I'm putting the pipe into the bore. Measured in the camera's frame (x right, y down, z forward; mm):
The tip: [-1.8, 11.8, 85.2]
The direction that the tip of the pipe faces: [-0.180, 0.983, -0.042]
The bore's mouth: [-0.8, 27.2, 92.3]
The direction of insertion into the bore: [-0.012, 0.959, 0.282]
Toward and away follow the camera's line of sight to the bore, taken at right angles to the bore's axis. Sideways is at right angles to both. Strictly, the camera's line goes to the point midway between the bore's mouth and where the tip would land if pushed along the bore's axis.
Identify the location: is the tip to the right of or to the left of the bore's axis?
Left
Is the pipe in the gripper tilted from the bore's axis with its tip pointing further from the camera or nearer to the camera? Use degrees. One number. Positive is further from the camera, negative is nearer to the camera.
-18.7
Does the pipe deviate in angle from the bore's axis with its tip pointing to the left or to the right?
Left
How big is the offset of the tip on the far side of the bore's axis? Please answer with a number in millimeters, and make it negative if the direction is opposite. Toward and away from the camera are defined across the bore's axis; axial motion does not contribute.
-2.4
